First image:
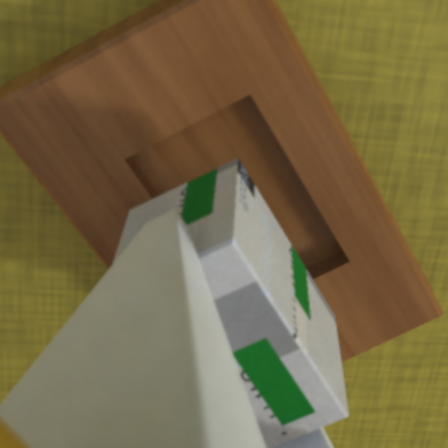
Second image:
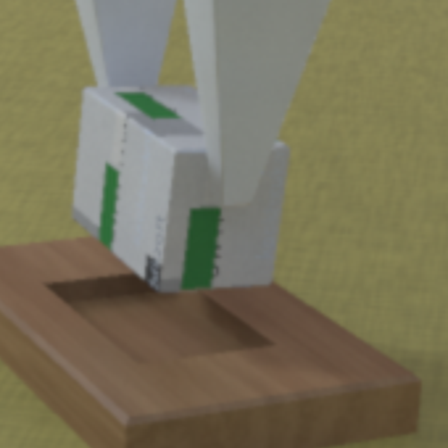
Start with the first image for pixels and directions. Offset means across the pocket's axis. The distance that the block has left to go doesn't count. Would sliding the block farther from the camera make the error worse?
Yes
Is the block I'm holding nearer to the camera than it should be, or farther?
It's farther than it should be.
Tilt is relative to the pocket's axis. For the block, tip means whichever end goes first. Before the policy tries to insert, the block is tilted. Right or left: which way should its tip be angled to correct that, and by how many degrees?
Left, 4 degrees
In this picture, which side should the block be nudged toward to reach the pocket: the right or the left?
It should be nudged toward the right.
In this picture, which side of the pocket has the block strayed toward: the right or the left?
It has strayed toward the left.
